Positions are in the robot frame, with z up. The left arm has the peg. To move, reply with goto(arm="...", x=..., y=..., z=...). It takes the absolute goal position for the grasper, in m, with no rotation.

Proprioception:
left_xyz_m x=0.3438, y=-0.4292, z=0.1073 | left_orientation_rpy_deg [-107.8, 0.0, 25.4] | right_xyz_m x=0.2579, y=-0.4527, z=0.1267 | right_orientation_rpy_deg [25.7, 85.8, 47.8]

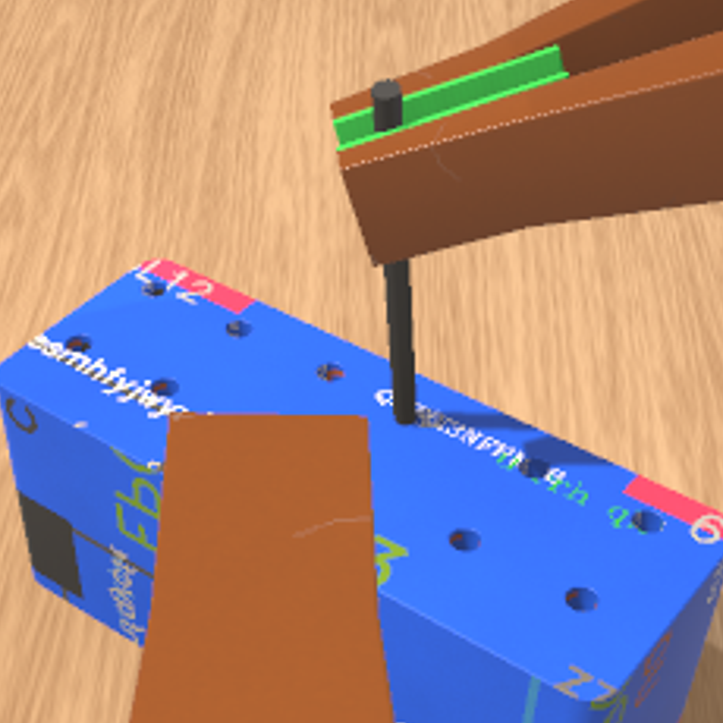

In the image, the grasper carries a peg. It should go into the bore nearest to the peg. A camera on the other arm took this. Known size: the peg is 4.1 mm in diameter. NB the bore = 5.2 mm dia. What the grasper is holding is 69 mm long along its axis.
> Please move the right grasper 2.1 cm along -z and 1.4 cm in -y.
goto(arm="right", x=0.2579, y=-0.4667, z=0.1057)
